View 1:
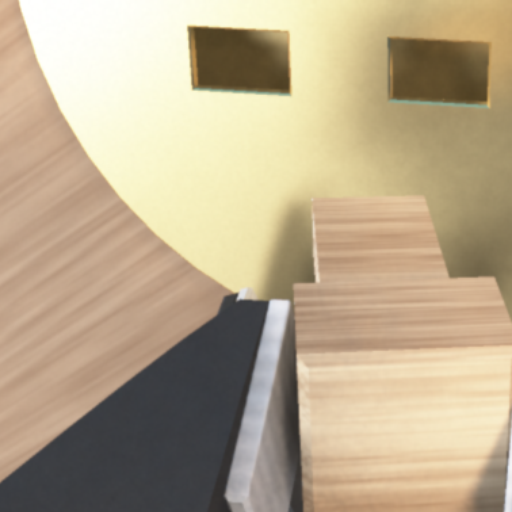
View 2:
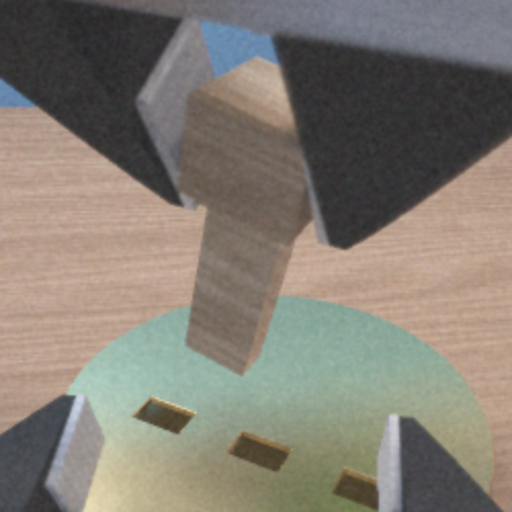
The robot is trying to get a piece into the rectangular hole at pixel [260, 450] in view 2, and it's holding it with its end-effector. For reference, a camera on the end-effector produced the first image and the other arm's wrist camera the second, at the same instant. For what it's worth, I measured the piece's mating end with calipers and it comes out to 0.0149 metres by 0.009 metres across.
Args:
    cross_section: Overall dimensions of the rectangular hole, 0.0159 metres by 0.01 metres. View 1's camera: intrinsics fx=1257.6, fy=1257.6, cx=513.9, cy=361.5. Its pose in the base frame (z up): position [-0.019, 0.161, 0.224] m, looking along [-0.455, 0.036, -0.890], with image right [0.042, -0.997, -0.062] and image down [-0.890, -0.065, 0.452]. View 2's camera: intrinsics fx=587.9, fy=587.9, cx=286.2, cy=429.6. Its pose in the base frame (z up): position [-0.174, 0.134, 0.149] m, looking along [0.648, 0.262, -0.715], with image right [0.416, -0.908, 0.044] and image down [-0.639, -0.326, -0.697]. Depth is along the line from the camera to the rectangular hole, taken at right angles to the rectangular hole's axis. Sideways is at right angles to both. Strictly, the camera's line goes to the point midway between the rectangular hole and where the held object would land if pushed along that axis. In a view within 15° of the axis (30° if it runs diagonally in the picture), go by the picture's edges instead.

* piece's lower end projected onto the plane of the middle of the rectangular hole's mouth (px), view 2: (228, 470)

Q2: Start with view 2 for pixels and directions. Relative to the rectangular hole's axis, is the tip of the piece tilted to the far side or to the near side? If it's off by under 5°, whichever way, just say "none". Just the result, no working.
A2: far side
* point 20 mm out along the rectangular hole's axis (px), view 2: (260, 399)
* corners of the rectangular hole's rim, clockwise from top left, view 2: (243, 430), (292, 448), (277, 471), (227, 452)
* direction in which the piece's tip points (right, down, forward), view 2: [-0.25, 0.59, 0.77]
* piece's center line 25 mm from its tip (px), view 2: (244, 261)
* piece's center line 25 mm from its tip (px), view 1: (384, 308)

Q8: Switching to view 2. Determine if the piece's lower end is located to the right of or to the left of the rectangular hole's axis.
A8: left

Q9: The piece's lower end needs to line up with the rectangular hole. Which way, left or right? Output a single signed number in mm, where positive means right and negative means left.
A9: 9.1
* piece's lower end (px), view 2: (223, 349)
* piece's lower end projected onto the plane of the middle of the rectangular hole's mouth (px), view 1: (411, 136)
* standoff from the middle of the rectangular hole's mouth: 42.5 mm
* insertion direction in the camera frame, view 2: [-0.04, 0.70, 0.72]
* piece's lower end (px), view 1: (368, 228)

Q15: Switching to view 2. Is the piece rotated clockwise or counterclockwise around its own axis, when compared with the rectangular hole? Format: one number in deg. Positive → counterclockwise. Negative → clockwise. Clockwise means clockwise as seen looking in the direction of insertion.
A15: 0

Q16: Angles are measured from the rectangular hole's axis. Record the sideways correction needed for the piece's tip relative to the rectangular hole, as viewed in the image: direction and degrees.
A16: Right, 11°

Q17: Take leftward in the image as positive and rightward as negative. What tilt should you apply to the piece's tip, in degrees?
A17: -11°

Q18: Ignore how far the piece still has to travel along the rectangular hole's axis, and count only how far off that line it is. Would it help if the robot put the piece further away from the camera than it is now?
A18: Yes

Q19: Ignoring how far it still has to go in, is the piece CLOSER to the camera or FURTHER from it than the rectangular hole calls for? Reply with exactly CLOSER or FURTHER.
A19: CLOSER
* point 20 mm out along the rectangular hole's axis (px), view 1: (423, 106)
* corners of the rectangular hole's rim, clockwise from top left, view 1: (389, 38), (489, 44), (487, 105), (390, 100)
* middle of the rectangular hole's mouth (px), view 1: (439, 72)

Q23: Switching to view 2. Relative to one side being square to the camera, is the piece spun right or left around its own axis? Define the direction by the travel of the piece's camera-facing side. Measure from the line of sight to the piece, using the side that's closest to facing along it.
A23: left

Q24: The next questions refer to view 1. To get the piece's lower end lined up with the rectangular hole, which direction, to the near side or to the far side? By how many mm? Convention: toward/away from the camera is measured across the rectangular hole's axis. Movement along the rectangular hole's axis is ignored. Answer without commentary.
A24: 11.8 mm to the near side
